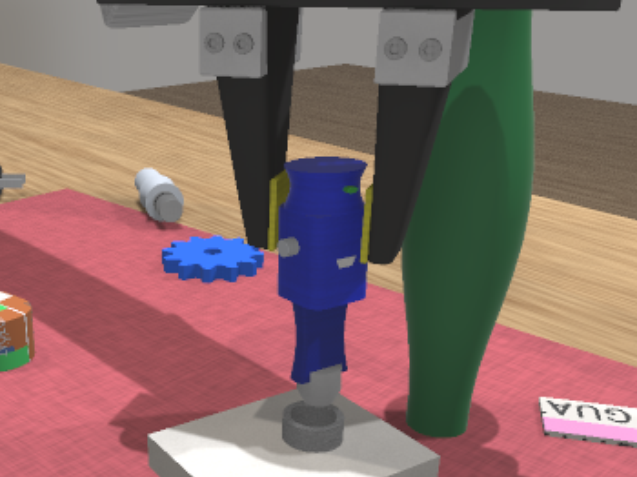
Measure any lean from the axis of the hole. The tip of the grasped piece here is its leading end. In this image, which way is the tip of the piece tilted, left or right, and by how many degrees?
Right, 2 degrees
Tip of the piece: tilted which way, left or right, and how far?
2° to the right
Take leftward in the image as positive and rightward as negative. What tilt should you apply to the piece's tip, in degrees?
2°
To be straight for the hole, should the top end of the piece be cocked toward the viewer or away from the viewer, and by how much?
Toward the viewer, 2°
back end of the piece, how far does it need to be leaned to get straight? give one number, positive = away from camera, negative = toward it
-2°
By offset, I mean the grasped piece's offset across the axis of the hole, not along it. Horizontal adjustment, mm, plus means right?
-1 mm
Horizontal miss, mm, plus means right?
1 mm
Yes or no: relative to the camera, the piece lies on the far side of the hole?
Yes
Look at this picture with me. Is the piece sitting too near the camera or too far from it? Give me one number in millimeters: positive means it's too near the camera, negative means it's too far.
-4 mm
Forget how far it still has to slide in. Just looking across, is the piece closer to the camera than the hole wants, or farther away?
farther away
